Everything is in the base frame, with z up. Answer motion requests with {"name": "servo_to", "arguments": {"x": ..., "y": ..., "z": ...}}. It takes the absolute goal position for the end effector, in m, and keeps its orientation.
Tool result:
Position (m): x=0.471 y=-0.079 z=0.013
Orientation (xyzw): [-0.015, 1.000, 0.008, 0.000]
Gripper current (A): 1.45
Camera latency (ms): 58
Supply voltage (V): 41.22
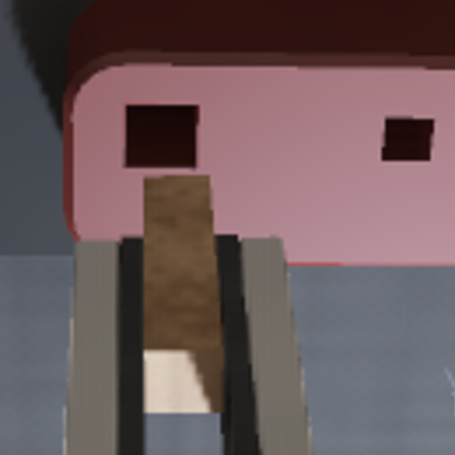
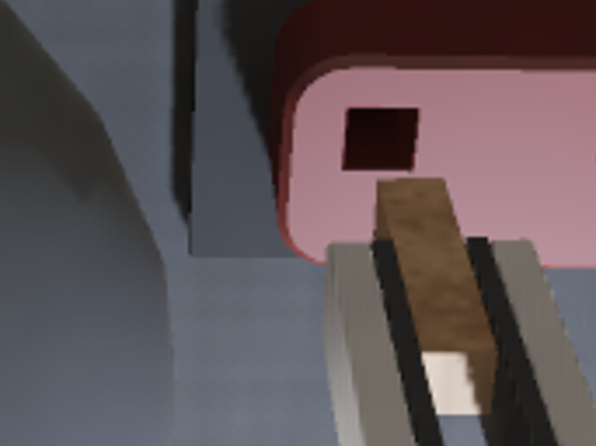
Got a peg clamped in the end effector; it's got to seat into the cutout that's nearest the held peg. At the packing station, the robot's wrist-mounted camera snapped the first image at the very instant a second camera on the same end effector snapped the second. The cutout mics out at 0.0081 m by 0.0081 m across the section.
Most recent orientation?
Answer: [-0.015, 1.000, 0.008, 0.000]
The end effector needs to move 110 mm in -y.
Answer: {"name": "servo_to", "arguments": {"x": 0.471, "y": -0.189, "z": 0.013}}
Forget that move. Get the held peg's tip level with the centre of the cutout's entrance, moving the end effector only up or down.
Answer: {"name": "servo_to", "arguments": {"x": 0.471, "y": -0.079, "z": 0.000}}
